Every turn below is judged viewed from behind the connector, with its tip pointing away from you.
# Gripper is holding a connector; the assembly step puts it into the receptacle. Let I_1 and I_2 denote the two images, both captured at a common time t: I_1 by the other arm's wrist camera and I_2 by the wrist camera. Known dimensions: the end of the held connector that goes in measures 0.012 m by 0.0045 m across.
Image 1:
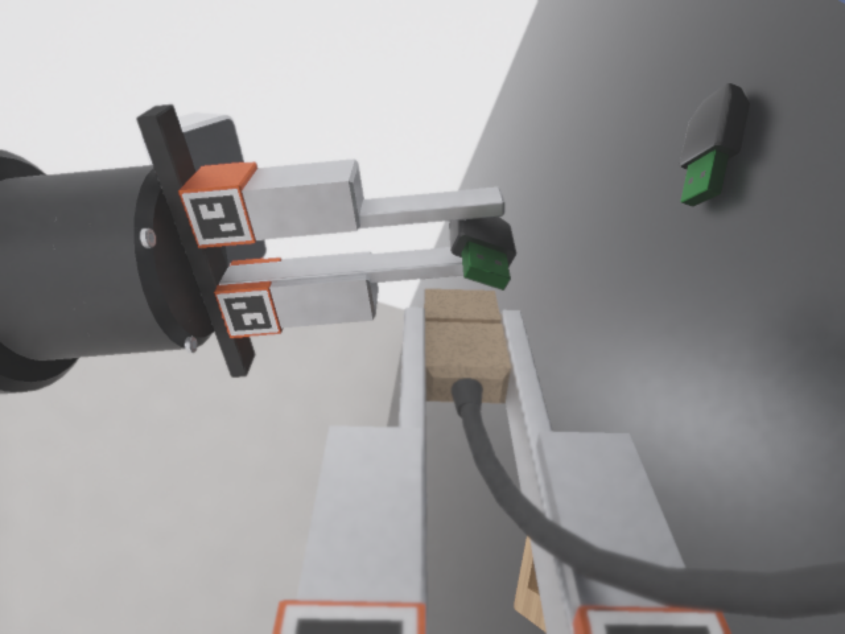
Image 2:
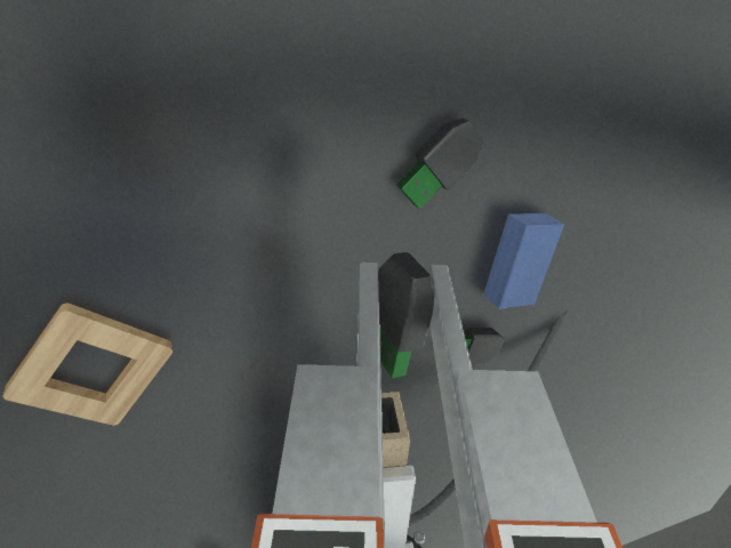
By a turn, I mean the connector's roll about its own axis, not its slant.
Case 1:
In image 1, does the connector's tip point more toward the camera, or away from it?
toward
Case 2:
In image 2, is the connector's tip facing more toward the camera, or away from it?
away
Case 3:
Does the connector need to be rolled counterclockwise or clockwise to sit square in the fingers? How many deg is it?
clockwise, 27°
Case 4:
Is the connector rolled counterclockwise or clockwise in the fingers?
counterclockwise
